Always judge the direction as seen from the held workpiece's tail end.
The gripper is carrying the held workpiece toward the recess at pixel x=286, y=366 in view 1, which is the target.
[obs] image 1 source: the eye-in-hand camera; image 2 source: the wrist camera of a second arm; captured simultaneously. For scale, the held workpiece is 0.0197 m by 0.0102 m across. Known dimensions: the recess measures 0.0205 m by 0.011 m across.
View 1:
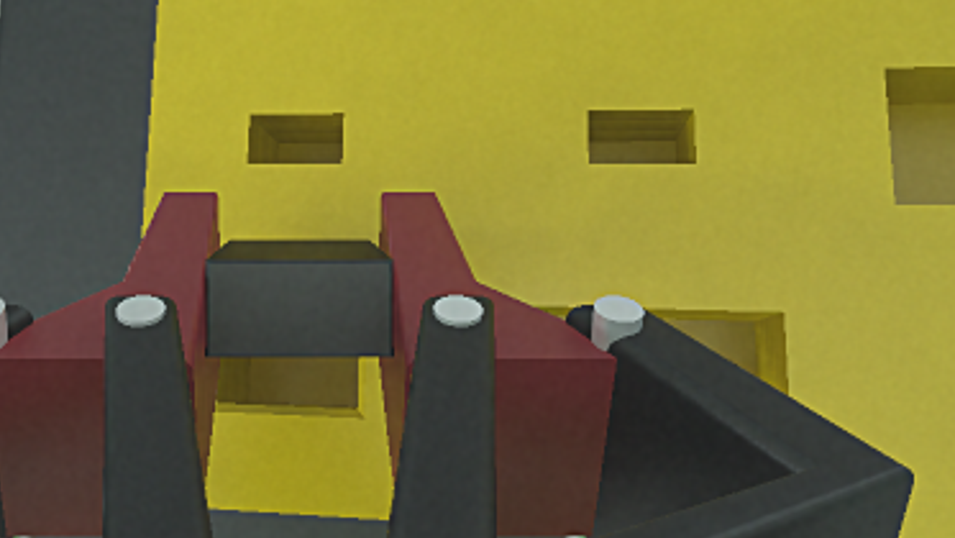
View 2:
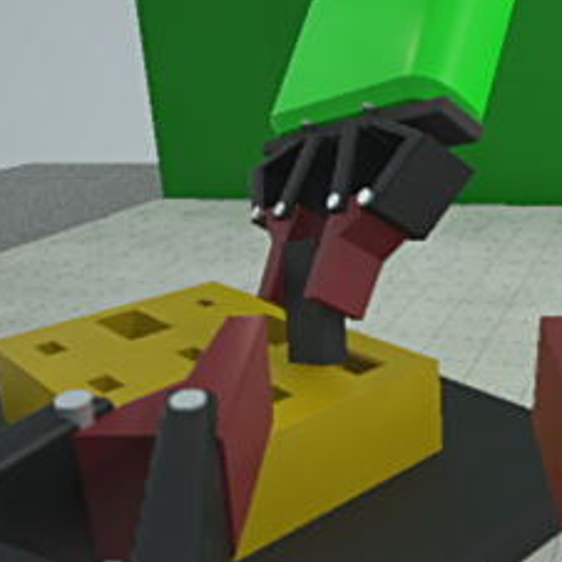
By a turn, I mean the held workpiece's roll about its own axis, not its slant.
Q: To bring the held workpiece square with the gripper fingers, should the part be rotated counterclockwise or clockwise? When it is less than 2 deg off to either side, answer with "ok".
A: ok
